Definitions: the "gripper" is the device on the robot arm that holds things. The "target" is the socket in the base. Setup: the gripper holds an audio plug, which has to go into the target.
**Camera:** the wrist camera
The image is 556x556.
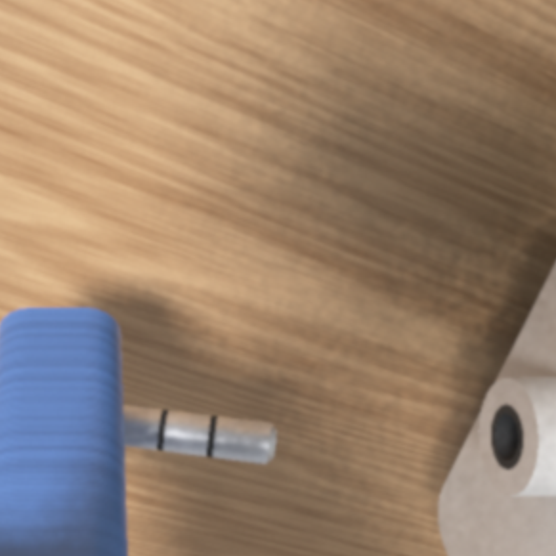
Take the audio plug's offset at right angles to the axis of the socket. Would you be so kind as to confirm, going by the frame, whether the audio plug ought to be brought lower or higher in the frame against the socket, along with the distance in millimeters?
Higher, 0.7 mm
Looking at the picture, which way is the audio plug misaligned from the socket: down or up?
Down
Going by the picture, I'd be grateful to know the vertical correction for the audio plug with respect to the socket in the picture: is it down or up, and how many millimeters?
Up, 0.7 mm
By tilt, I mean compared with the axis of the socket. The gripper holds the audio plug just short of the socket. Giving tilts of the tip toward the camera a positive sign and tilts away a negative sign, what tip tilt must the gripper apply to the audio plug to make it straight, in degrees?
-9.1°
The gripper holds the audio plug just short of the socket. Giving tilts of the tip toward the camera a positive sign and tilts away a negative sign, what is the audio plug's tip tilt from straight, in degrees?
+9.1°
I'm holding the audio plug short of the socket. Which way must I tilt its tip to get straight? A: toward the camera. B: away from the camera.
B
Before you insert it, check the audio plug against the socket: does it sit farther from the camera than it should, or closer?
Farther
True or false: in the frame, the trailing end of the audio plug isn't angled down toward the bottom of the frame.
True
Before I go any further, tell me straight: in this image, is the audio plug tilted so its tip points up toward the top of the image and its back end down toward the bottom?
No
